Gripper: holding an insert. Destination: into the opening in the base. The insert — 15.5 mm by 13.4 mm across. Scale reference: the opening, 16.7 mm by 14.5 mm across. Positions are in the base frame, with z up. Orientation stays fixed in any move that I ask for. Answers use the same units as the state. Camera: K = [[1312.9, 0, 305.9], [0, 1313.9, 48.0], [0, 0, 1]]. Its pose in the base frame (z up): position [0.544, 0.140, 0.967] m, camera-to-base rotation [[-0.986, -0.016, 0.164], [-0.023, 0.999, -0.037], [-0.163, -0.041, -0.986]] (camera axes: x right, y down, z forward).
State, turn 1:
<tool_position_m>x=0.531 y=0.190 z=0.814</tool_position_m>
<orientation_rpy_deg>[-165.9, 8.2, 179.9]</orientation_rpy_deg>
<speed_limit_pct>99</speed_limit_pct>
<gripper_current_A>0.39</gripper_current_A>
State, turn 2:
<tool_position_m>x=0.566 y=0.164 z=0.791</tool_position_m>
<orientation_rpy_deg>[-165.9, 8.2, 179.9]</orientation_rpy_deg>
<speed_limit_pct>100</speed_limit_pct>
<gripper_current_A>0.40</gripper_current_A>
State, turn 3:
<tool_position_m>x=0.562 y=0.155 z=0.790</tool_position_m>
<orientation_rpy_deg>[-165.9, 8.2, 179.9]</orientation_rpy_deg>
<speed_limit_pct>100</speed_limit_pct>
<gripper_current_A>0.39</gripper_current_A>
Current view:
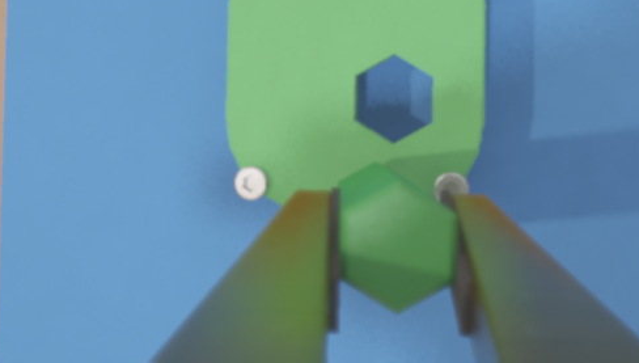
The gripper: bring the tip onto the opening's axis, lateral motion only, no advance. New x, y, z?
x=0.559 y=0.136 z=0.790
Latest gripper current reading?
0.39 A
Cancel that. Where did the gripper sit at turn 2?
x=0.566 y=0.164 z=0.791
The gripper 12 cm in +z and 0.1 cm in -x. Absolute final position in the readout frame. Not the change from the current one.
x=0.561 y=0.155 z=0.910
